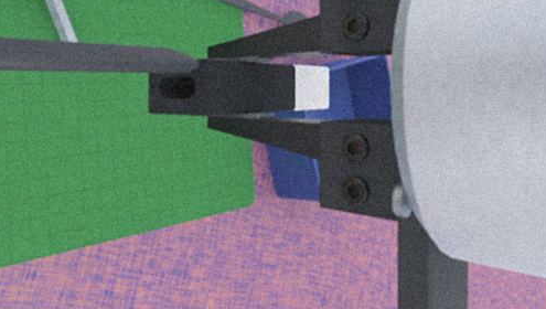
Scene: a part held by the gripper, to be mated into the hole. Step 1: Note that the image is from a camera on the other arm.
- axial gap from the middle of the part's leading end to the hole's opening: 1.6 mm
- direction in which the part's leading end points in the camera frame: [0.70, -0.01, 0.72]
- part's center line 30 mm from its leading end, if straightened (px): (70, 53)
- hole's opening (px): (176, 87)
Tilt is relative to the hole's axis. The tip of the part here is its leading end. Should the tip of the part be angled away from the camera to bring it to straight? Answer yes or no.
yes
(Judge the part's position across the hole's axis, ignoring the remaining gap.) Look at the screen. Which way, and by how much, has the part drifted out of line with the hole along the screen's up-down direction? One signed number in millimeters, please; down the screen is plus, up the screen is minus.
-6.0 mm
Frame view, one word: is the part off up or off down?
up
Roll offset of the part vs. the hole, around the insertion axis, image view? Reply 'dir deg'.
cw 24
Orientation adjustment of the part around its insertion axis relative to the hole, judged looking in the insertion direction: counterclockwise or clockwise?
counterclockwise
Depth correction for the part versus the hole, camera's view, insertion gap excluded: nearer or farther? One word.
farther
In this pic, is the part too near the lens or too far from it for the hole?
Too near
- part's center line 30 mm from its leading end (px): (62, 55)
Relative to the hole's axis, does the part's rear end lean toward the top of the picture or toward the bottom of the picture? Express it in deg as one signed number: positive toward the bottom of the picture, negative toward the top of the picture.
1
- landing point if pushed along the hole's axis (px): (195, 61)
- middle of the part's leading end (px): (190, 60)
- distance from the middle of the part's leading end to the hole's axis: 8.2 mm
